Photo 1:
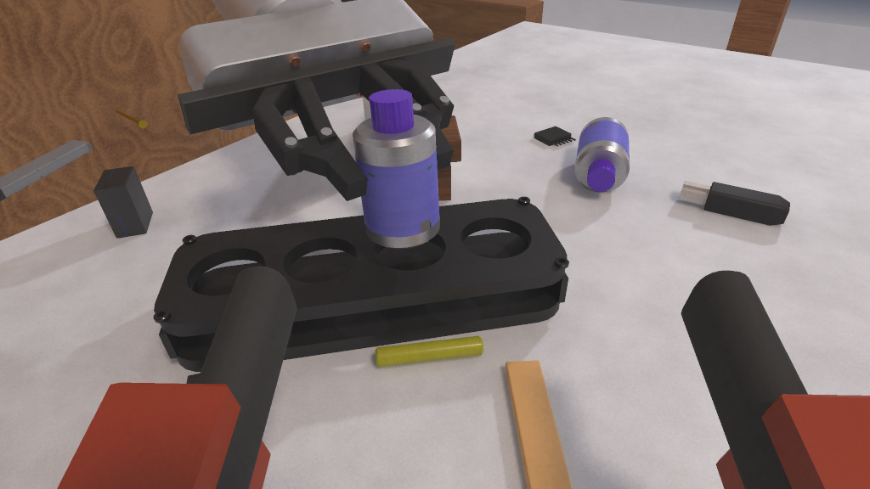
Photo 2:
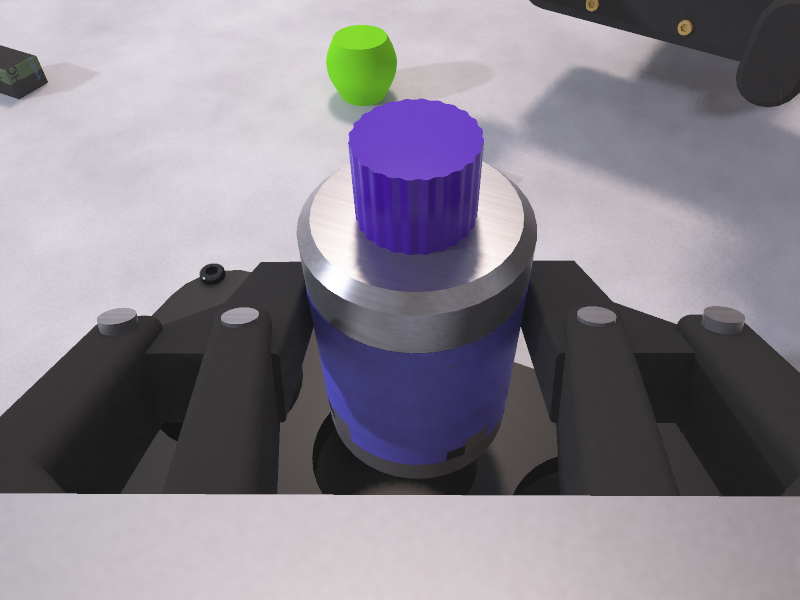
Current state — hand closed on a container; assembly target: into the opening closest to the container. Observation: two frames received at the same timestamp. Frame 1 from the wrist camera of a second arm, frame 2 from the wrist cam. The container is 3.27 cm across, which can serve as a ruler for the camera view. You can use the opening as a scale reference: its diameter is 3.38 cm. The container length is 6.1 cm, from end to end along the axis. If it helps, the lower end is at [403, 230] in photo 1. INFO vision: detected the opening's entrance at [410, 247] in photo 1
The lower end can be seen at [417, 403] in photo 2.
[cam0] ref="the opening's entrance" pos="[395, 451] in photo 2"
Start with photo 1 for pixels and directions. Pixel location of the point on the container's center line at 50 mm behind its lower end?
[393, 123]
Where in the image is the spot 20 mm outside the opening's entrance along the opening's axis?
[407, 211]
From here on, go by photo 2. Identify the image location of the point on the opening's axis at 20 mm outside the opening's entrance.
[392, 394]
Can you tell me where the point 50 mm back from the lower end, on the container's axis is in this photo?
[416, 205]
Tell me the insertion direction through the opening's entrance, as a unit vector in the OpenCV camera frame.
[0.02, 0.68, 0.73]
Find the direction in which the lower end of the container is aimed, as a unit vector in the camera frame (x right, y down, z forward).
[0.02, 0.65, 0.76]
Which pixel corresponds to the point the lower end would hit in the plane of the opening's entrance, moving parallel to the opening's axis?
[417, 438]
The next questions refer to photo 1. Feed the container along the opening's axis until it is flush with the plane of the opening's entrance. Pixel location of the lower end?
[405, 254]
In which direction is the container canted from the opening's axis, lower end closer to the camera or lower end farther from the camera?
closer
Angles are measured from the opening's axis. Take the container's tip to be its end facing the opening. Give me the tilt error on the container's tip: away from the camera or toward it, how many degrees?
Toward the camera, 2°
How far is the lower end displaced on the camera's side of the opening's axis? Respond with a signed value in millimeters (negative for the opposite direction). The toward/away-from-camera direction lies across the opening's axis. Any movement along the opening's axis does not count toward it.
+4.7
